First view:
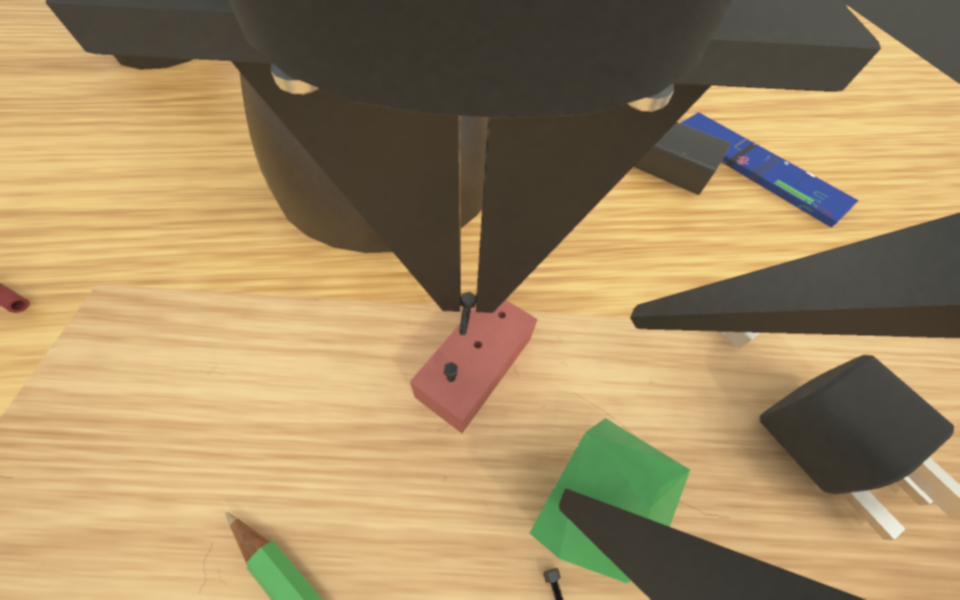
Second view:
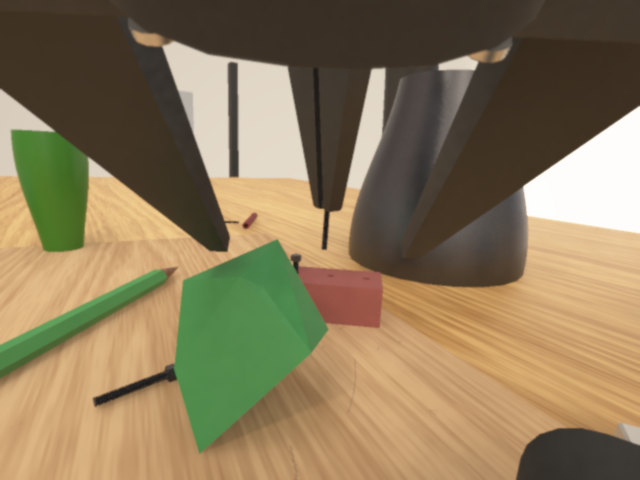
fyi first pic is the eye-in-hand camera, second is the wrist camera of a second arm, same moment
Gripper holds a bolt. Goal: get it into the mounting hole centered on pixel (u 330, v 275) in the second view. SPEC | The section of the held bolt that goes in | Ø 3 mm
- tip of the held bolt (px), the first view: (462, 332)
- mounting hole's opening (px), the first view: (477, 344)
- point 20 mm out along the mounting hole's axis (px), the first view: (480, 319)
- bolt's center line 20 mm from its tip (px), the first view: (467, 303)
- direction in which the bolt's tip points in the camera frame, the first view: [-0.12, 0.53, 0.84]
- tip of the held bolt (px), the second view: (324, 249)
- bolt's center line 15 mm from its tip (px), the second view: (326, 218)
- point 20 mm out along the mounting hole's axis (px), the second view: (332, 234)
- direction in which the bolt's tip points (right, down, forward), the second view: [-0.08, 0.95, 0.30]
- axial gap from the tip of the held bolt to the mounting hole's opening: 12 mm
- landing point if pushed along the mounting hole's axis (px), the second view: (323, 272)
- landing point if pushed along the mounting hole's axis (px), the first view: (462, 346)
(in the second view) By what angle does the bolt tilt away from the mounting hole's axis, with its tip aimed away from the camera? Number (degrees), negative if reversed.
4
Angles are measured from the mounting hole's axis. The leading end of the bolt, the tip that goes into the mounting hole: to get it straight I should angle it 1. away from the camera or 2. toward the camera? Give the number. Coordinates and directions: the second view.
2
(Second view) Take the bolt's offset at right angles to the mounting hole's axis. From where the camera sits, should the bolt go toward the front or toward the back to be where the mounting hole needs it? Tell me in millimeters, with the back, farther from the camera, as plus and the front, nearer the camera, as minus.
-5 mm
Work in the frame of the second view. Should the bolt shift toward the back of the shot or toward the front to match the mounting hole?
Toward the front
